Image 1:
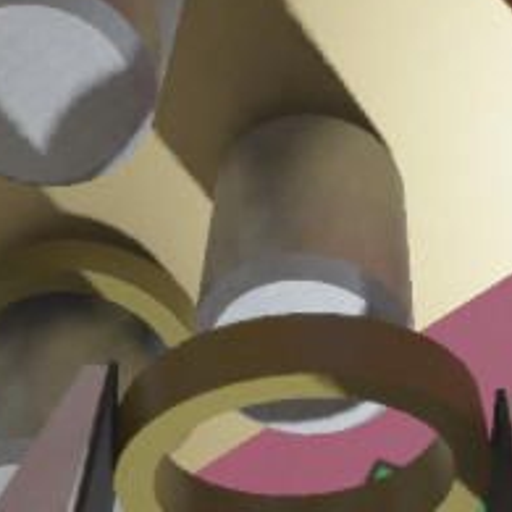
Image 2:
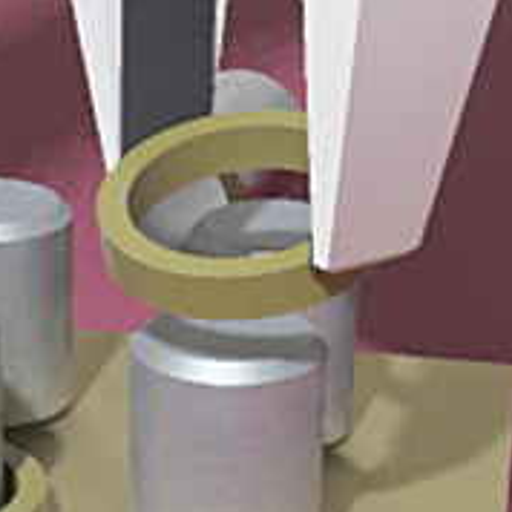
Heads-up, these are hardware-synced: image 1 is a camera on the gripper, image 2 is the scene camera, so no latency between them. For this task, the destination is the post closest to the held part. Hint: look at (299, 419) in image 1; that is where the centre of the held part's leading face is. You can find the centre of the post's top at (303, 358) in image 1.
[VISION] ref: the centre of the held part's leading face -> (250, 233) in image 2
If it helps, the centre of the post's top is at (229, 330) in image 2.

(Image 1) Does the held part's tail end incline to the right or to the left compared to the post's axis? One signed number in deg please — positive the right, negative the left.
7
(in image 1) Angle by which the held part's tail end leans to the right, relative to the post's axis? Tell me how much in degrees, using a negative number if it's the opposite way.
7
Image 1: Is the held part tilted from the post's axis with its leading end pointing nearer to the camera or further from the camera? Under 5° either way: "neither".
nearer
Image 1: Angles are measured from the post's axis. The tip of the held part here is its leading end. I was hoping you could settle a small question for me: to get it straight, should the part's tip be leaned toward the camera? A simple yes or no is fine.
No
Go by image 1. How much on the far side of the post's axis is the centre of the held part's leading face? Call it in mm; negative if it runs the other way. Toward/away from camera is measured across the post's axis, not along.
-3.0
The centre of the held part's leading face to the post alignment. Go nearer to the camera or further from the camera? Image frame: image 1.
further
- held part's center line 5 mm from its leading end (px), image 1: (302, 467)
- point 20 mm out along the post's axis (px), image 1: (297, 503)
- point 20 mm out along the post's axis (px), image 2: (234, 177)
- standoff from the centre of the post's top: 12.2 mm
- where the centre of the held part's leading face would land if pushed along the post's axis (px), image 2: (247, 325)
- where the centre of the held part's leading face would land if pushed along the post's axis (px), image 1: (302, 336)
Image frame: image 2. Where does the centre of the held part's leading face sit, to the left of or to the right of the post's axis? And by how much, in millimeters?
right, 2.2 mm
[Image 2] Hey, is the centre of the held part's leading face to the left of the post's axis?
no
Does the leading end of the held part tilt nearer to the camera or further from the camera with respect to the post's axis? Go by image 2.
further
